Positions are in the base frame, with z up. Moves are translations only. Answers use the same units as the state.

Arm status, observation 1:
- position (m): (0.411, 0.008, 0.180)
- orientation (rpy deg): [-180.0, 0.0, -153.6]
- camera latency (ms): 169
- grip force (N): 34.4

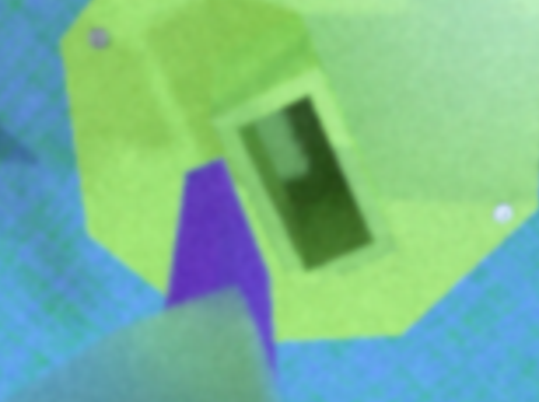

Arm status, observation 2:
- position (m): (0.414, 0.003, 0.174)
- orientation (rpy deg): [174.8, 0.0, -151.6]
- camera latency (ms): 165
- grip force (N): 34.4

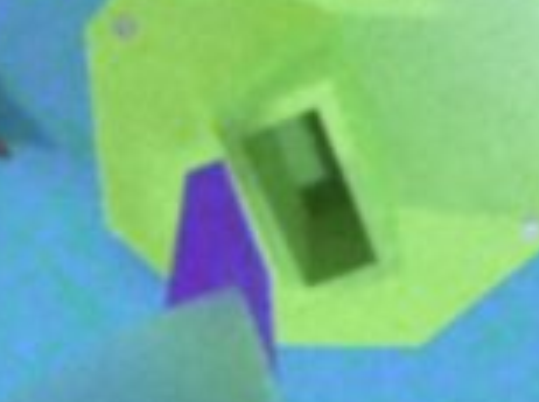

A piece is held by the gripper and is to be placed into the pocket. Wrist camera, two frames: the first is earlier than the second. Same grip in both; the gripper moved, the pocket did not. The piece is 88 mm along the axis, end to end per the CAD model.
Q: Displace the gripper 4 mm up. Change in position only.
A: (0.000, 0.000, 0.004)

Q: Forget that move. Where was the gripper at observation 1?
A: (0.411, 0.008, 0.180)

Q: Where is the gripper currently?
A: (0.414, 0.003, 0.174)
